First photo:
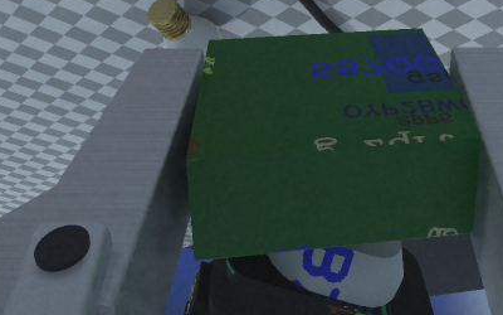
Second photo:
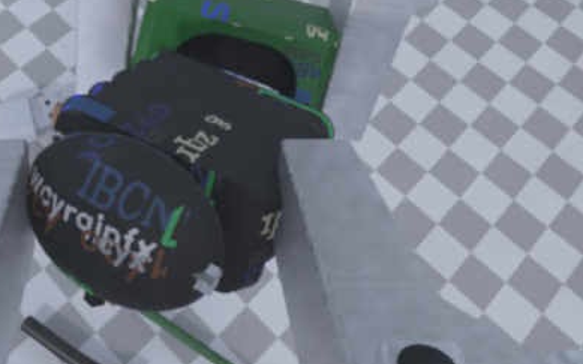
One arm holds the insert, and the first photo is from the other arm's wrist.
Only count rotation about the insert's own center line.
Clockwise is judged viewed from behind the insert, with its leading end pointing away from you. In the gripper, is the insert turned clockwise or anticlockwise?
Clockwise
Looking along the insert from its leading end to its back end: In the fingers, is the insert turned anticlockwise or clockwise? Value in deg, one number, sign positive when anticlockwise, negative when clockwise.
14
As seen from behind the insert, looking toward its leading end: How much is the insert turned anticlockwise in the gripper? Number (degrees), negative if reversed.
-14
